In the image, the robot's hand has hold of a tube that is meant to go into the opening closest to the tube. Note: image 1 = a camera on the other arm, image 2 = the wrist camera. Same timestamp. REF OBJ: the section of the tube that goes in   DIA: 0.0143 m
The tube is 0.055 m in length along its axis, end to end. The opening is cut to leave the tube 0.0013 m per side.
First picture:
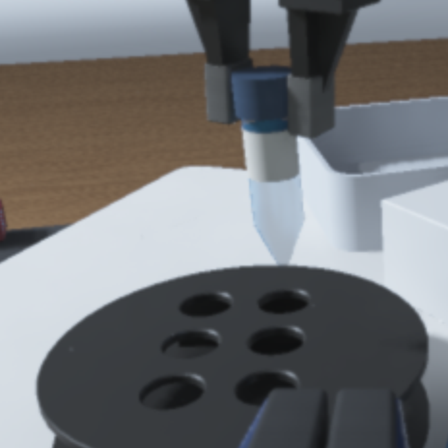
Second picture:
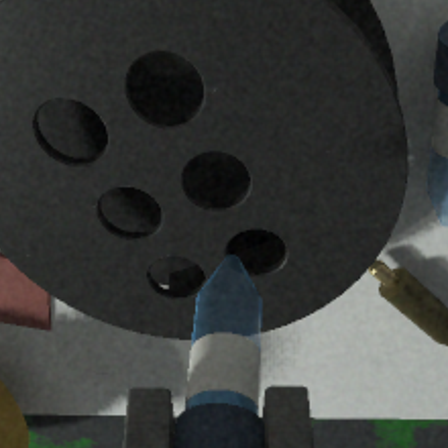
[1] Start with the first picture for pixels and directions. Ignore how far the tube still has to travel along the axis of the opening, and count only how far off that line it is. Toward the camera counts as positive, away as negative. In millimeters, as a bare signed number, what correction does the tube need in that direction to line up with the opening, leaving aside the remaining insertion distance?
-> -3.5
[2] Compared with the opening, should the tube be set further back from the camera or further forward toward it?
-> Further back
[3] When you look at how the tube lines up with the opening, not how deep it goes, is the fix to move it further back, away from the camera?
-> Yes
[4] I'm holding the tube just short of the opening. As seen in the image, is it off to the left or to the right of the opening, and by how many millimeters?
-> To the right, 3.9 mm
